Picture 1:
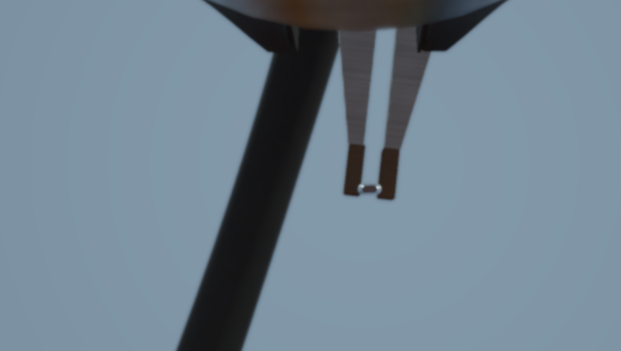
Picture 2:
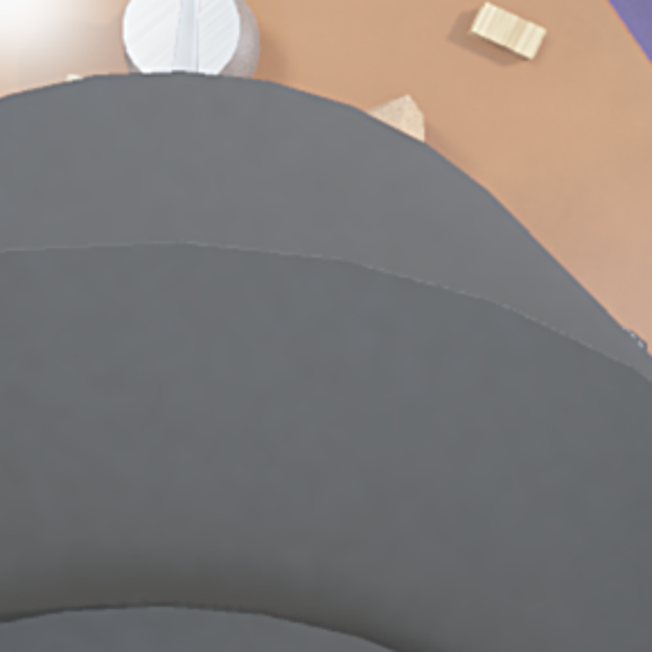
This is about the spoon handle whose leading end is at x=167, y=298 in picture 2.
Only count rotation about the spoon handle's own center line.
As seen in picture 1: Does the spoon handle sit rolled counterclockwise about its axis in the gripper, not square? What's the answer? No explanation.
yes
